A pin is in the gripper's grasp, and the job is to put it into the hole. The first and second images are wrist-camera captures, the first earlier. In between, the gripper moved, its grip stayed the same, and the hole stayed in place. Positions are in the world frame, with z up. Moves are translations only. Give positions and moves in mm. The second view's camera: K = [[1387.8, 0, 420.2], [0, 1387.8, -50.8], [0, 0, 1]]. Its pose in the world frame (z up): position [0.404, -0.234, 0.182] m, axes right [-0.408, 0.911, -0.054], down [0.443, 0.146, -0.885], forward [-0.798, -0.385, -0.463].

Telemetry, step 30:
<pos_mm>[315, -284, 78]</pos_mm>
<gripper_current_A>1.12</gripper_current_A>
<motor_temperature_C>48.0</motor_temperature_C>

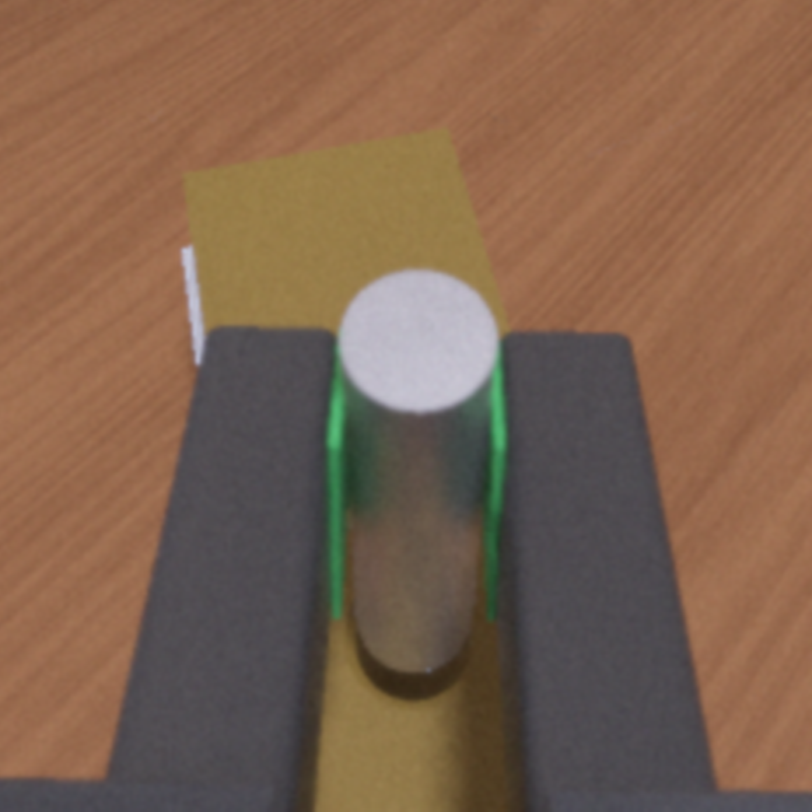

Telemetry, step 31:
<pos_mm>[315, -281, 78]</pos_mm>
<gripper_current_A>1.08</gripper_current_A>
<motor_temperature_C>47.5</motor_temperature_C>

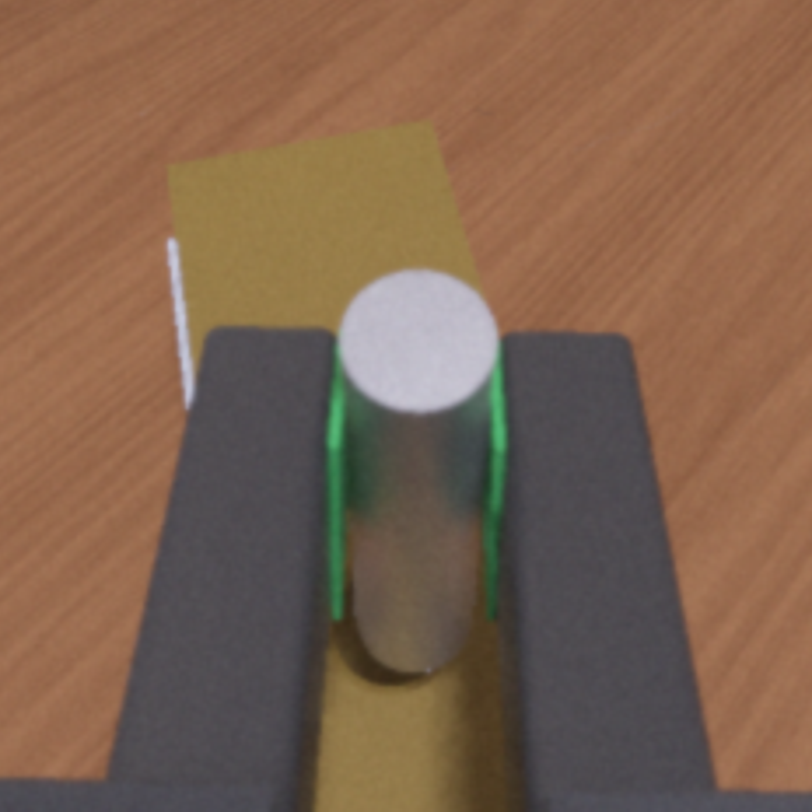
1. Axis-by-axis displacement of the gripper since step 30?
[0, 3, 0]
